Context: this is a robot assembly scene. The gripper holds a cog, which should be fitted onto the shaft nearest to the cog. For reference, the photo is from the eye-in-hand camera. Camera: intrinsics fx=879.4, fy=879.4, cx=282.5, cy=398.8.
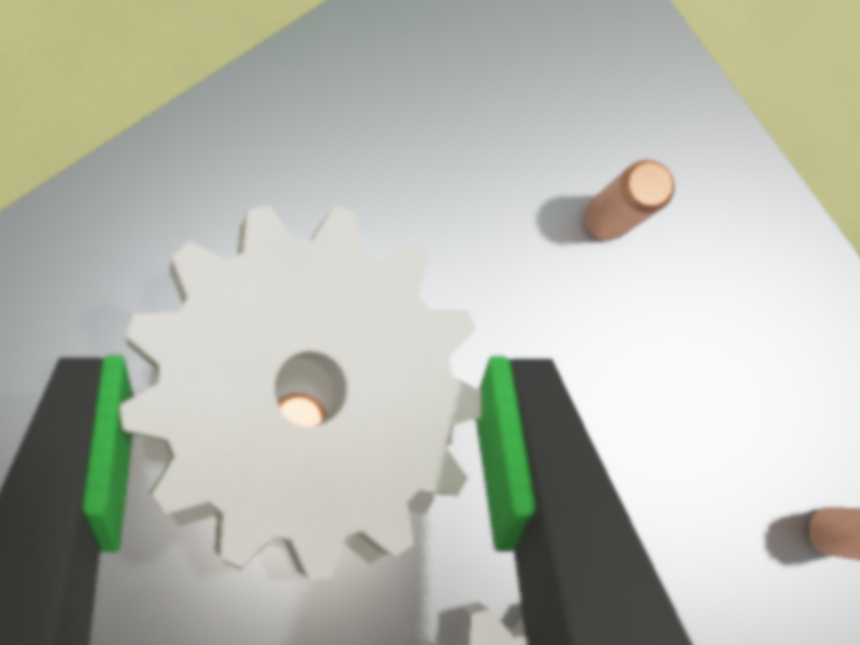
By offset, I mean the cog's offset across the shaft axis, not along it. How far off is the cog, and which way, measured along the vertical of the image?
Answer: 3.1 mm toward the top
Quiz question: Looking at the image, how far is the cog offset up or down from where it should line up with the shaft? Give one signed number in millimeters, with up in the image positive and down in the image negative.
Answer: +3.1 mm
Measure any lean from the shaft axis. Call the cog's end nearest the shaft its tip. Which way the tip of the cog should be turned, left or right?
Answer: It should be turned to the right.
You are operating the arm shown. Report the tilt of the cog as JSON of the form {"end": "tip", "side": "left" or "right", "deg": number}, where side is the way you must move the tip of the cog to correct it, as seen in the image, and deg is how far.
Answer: {"end": "tip", "side": "right", "deg": 10.8}
